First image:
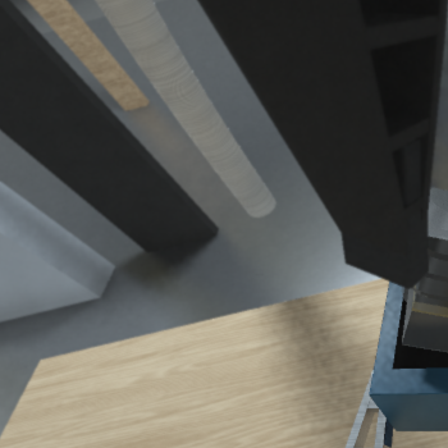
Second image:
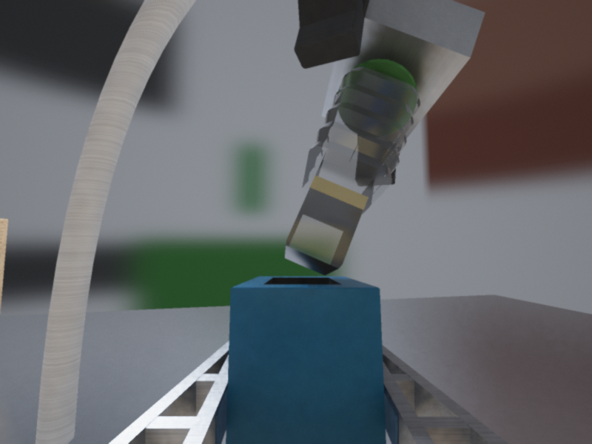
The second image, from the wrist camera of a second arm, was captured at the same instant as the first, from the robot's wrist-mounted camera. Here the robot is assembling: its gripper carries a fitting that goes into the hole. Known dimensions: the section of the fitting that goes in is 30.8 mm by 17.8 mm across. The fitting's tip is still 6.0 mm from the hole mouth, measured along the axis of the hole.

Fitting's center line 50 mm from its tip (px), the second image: [358, 142]
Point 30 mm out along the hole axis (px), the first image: [408, 276]
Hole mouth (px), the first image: [426, 324]
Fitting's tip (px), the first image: [429, 314]
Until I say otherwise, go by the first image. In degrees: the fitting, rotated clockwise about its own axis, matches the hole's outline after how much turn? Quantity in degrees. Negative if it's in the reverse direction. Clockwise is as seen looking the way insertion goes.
+1.4
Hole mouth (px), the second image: [301, 280]
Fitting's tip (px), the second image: [307, 262]
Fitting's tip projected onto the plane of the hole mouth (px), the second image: [308, 280]
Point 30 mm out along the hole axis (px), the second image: [301, 193]
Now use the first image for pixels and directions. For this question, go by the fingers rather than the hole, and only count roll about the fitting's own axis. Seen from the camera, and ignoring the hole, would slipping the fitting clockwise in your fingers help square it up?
Yes
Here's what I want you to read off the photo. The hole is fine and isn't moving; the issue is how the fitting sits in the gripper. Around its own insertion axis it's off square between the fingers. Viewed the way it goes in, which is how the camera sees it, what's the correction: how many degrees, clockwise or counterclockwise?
29.1 degrees clockwise
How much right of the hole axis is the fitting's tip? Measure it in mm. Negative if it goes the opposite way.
+2.1
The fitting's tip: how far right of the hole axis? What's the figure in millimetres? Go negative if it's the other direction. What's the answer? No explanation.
+2.1
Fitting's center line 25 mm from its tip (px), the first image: [445, 268]
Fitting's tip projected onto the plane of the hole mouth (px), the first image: [432, 323]
